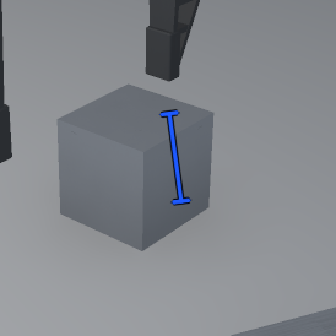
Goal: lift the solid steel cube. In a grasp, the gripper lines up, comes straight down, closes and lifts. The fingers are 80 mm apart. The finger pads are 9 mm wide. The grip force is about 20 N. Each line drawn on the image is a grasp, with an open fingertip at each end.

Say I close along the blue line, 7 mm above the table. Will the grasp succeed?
No
